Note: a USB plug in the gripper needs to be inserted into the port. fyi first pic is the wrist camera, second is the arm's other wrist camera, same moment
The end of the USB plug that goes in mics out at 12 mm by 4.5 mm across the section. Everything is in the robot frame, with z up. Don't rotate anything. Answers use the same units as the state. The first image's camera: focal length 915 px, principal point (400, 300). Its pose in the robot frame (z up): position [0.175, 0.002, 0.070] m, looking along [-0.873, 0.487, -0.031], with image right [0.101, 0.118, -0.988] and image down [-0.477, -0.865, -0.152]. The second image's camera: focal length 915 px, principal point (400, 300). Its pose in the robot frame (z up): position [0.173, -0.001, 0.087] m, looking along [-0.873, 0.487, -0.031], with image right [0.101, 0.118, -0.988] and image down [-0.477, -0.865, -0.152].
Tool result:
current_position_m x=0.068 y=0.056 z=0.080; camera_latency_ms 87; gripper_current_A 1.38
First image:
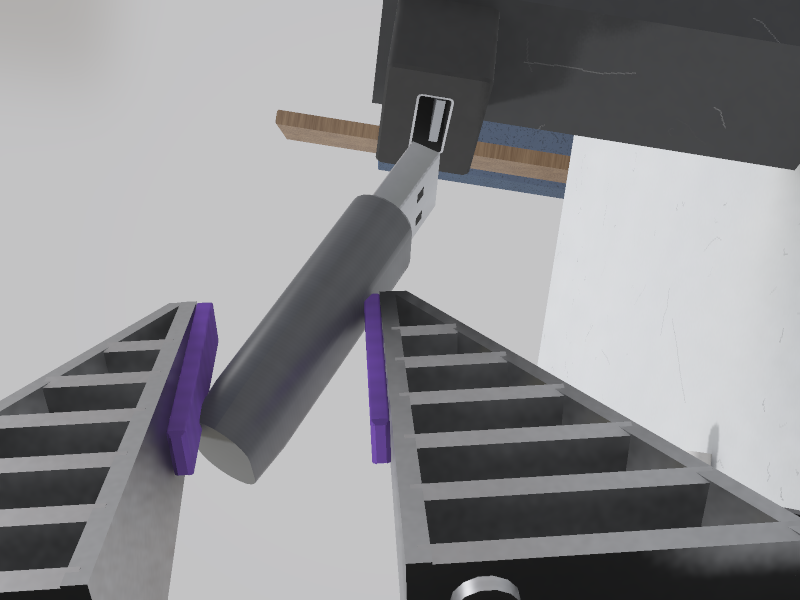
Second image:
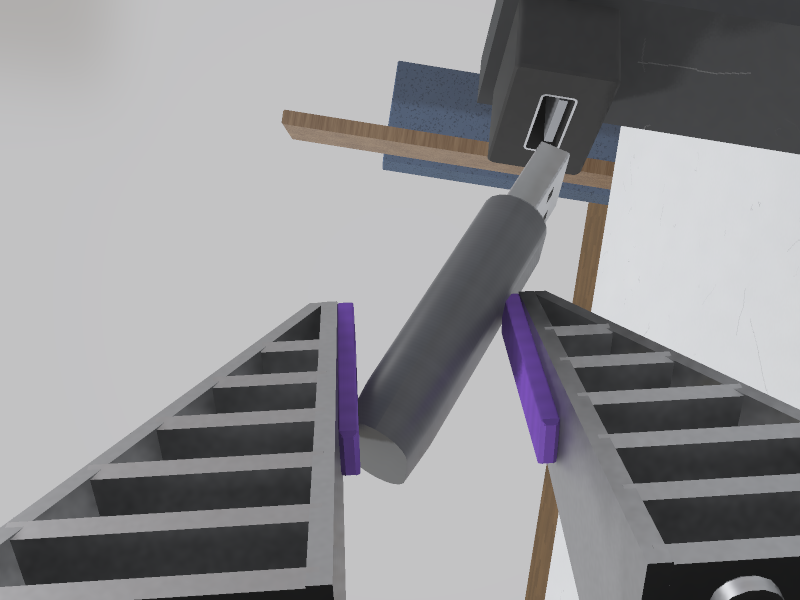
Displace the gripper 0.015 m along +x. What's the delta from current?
x=0.015 y=0.000 z=0.000

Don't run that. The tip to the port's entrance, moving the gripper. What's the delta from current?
x=-0.001 y=0.010 z=0.000
